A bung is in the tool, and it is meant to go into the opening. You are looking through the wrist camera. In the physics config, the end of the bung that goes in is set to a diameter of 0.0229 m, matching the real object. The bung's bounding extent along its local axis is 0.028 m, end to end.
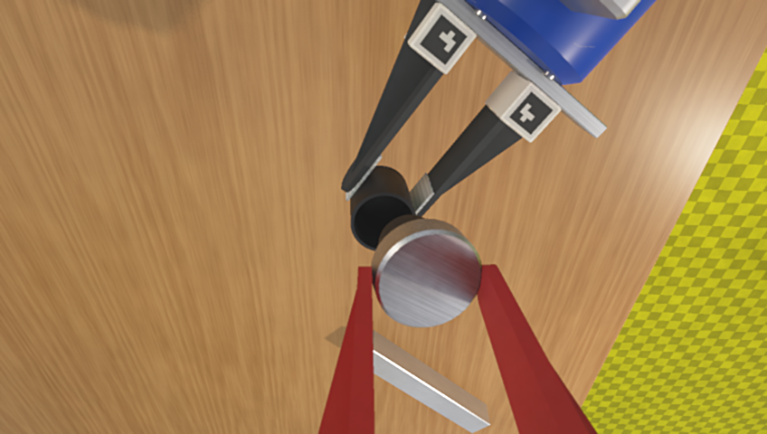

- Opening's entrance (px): (383, 223)
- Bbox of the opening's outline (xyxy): [353, 195, 413, 249]
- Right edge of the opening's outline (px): (413, 217)
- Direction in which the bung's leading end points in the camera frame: [-0.18, -0.36, 0.92]
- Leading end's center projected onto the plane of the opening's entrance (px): (400, 213)
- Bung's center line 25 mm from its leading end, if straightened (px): (418, 285)

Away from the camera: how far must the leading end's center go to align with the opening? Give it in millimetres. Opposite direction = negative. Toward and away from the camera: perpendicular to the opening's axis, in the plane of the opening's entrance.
2.9

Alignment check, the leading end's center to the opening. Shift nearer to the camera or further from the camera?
Further

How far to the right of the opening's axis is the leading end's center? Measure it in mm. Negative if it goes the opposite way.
7.3

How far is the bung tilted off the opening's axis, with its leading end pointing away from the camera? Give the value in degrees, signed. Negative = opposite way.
4

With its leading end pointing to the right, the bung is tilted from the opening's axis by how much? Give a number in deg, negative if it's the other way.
-8
